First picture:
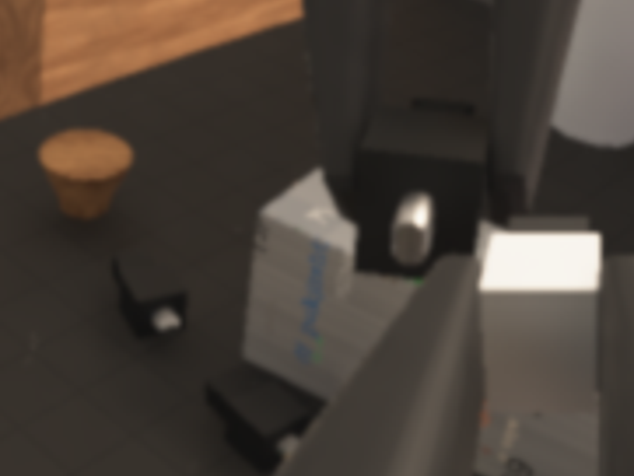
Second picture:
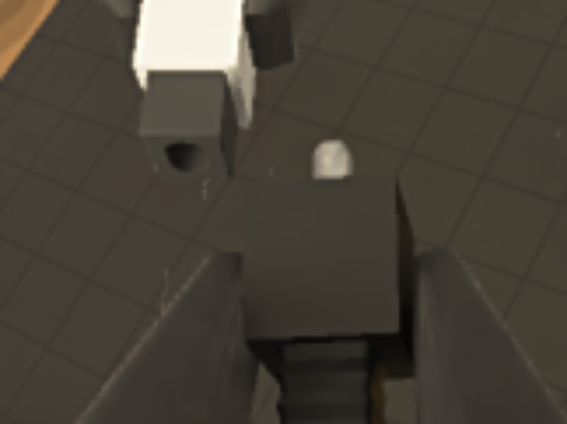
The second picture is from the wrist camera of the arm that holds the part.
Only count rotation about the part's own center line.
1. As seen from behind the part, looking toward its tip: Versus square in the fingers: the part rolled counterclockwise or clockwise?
Counterclockwise

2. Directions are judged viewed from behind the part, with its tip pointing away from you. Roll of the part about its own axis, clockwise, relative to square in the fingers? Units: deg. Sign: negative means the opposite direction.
-7.7
